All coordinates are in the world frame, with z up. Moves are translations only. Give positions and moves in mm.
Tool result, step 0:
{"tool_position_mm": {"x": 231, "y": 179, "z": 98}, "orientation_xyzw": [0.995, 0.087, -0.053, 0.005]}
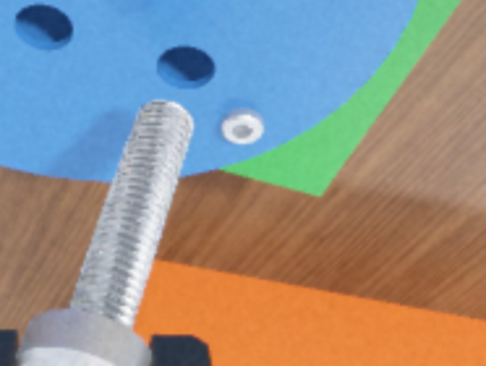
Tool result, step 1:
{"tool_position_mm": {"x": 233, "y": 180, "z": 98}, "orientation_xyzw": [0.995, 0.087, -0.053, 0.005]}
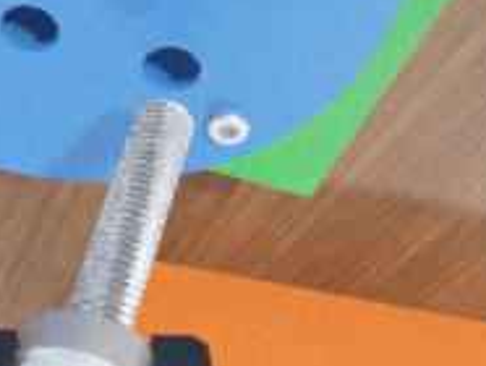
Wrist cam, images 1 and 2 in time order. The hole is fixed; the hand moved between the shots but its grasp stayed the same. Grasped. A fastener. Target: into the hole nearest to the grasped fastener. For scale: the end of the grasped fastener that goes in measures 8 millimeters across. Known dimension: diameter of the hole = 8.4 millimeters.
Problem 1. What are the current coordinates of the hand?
{"x": 233, "y": 180, "z": 98}
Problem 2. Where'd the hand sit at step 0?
{"x": 231, "y": 179, "z": 98}
